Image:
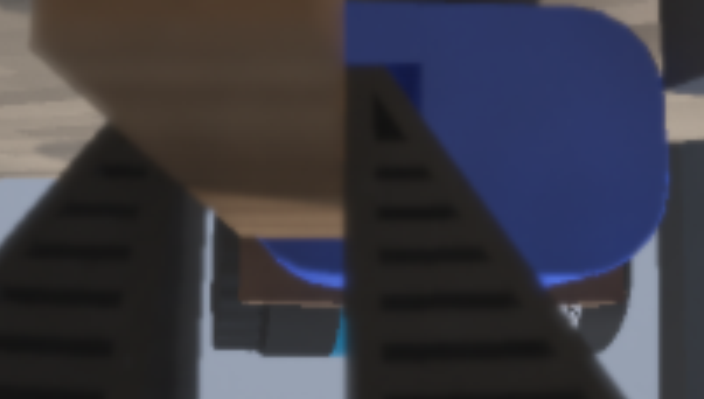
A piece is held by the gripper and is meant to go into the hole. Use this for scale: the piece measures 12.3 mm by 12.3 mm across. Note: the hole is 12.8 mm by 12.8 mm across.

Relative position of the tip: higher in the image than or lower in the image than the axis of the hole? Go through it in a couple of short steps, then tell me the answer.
Tip at [294, 187], hole at [370, 112]
Gap along the axis ≈ 1.3 mm
Pushed straight in, it lands at [294, 188]
Its miss has a component of 77.0 px toward the bottom of the picture
Scale that way ≈ 8.01 px/mm
Offset = 77.0 / 8.01 = 9.6 mm
=> Lower
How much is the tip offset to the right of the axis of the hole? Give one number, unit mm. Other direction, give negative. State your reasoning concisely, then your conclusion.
Tip at [294, 187], hole at [370, 112]
Gap along the axis ≈ 1.3 mm
Pushed straight in, it lands at [294, 188]
Its miss has a component of 75.3 px left
Scale that way ≈ 8.13 px/mm
Offset = 75.3 / 8.13 = 9.3 mm
=> -9.3
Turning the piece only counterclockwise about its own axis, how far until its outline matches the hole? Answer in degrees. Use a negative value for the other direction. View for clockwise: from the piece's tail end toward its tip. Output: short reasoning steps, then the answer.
Across its tip, its midline runs from [250, 187] to [337, 187]
Matched to the hole, that would run from [250, 186] to [337, 188]
So it's rolled about 1° counterclockwise
=> -1
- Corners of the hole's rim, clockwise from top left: [320, 61], [422, 63], [422, 164], [318, 162]
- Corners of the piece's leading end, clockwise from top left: [251, 144], [337, 144], [337, 230], [250, 230]
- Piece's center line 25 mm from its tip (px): [281, 155]
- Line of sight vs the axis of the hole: 11°
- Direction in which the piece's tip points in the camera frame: [-0.04, 0.28, 0.96]
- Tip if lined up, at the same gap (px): [371, 110]
